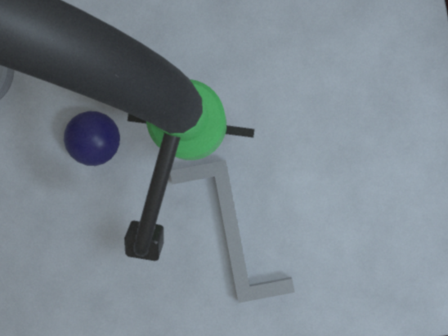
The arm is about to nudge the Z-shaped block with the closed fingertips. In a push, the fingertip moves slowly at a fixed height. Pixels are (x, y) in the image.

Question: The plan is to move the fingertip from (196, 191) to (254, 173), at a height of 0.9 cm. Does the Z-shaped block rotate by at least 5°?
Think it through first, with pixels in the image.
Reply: In the image, it goes mostly right.
The center of mass is at (232, 231).
The push's line passes above the center of mass.
Pushing right, above the center of mass, turns it clockwise.
Answer: Yes.
